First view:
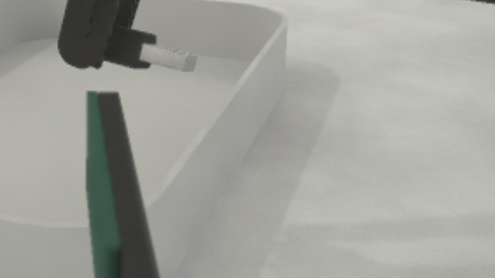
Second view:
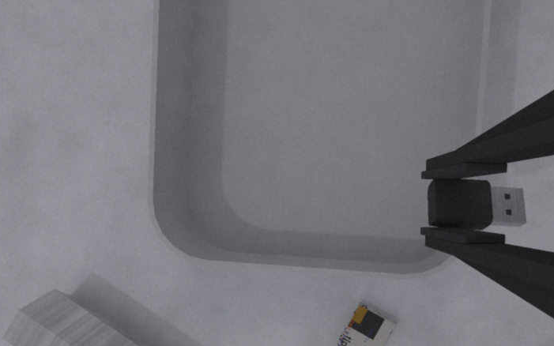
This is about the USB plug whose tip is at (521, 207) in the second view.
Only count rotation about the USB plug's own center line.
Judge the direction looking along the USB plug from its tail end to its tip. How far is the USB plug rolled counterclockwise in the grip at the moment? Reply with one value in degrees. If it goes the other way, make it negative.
19

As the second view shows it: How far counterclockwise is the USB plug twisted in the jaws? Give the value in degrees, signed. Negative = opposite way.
19

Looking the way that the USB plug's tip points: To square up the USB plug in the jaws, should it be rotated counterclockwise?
No

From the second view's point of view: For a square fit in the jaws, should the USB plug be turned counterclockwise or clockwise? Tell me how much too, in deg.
Clockwise, 19°
